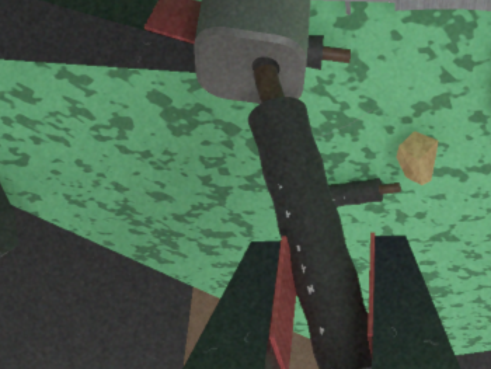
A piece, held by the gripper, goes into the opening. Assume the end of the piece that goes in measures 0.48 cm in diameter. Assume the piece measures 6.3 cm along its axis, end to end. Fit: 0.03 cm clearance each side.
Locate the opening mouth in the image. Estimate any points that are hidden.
(265, 67)
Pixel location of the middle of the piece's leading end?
(264, 72)
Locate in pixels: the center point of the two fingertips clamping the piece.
(332, 256)
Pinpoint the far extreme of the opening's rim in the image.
(264, 77)
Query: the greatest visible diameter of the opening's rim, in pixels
28 px
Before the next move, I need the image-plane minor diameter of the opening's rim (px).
21 px
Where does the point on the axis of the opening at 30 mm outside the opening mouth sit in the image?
(253, 192)
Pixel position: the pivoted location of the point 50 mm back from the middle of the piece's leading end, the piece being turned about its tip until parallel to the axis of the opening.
(241, 297)
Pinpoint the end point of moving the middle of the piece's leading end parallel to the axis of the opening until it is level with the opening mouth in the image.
(265, 68)
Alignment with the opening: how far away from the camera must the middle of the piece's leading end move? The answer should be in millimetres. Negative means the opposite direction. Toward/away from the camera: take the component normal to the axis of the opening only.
-0.3
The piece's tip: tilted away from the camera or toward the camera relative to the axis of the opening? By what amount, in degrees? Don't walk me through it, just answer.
toward, 8°
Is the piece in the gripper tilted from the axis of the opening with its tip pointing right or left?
left
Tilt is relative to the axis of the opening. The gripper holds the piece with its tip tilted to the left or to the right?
The tip is tilted to the left.
